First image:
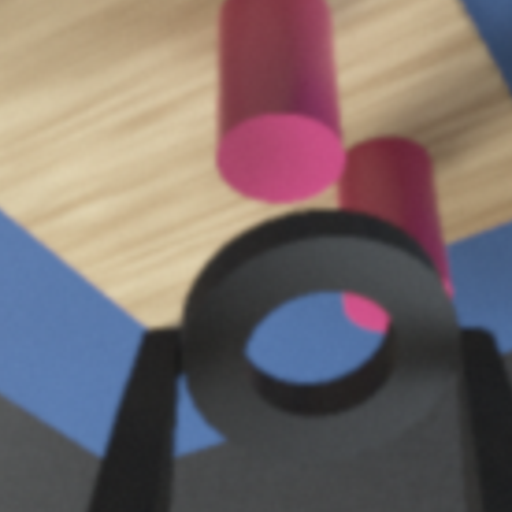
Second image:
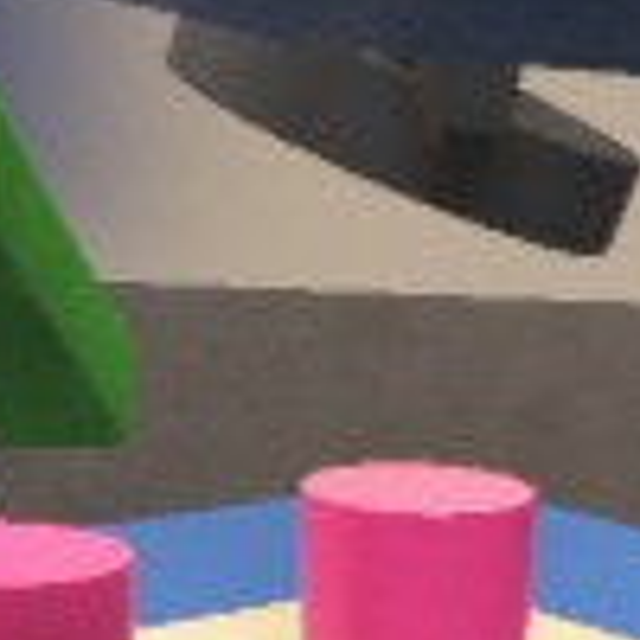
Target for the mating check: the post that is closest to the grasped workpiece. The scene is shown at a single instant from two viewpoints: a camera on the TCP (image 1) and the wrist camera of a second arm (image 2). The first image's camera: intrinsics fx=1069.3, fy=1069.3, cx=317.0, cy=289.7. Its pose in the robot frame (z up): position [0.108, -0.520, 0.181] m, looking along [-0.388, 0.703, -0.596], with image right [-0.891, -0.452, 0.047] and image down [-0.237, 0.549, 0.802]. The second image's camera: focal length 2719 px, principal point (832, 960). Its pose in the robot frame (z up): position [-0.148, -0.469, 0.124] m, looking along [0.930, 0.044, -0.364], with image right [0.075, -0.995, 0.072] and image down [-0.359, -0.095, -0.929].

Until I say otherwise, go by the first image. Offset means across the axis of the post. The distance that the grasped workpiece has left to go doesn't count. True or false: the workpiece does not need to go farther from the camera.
True
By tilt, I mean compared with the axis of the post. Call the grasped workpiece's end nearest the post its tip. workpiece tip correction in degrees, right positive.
6.4
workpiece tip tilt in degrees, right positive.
-6.4
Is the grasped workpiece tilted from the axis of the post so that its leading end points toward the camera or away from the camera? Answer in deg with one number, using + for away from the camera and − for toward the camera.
19.0
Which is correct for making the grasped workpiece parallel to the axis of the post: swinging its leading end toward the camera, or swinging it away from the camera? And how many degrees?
toward, 19.0 degrees
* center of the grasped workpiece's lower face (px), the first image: (314, 323)
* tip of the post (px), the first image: (280, 161)
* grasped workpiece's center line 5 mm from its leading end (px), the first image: (320, 346)
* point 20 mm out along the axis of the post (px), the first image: (284, 276)
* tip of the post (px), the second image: (418, 488)
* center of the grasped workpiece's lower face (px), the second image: (390, 158)
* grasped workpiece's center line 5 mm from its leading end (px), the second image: (415, 92)
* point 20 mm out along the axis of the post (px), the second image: (423, 223)
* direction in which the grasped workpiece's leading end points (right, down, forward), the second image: [-0.41, 0.86, 0.31]
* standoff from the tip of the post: 25 mm
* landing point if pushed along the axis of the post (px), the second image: (386, 498)
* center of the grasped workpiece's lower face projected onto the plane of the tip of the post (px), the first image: (306, 177)
